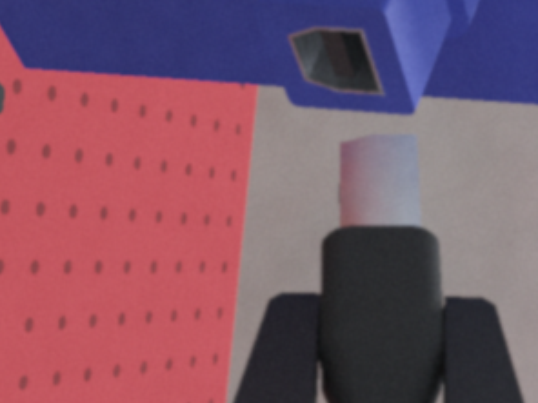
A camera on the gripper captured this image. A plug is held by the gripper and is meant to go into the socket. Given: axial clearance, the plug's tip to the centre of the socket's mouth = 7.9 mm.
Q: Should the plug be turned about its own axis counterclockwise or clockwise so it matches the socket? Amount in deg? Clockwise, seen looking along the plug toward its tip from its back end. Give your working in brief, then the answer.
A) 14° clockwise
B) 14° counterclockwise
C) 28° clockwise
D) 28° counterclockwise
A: Across its tip, its midline runs from (339, 160) to (415, 159)
Matched to the socket, that would run from (341, 166) to (414, 153)
So it's rolled about 14° clockwise
Answer: B

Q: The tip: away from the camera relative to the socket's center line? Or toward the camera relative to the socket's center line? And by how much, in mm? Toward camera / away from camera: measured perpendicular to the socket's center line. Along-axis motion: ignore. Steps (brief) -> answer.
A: Tip at (377, 159), socket at (334, 60)
Gap along the axis ≈ 7.9 mm
Pushed straight in, it lands at (401, 100)
Its miss has a component of 10.4 px away from the camera
Scale that way ≈ 6.36 px/mm
Offset = 10.4 / 6.36 = 1.6 mm
Answer: 1.6 mm away

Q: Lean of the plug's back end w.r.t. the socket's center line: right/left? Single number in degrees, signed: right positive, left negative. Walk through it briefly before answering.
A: Tip at (377, 159)
20 mm back along its center line: (381, 333)
If it were straight, that would be at (309, 329)
The difference has a component of 67.0 px right
At about 11.31 px/mm, that's 67.0 / 11.31 = 5.9 mm
Its back end leans asin(5.9 / 20) = 17° that way, so its tip points left
Answer: 17

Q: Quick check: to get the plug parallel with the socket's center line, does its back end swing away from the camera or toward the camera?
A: Away

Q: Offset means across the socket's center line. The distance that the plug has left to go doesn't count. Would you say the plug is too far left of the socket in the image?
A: No

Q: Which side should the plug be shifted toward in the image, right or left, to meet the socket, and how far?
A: Left, 7.6 mm

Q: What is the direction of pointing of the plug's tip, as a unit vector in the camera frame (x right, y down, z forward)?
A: [-0.02, -0.79, 0.61]

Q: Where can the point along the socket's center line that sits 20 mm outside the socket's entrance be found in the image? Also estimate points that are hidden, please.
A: (264, 217)

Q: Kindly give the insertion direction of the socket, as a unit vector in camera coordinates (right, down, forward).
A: [0.30, -0.78, 0.55]

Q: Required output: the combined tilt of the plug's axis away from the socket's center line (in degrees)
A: 19
